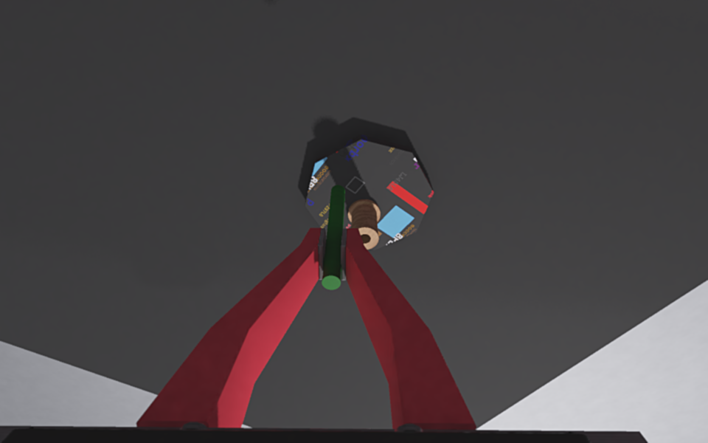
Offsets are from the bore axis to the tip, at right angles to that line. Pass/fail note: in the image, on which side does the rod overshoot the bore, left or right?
Left

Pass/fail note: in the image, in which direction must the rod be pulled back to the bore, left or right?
Right

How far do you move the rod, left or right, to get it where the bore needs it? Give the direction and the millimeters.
14 mm right

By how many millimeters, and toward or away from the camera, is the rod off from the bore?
41 mm toward the camera.

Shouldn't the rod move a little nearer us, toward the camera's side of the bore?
No

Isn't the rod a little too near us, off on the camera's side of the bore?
Yes
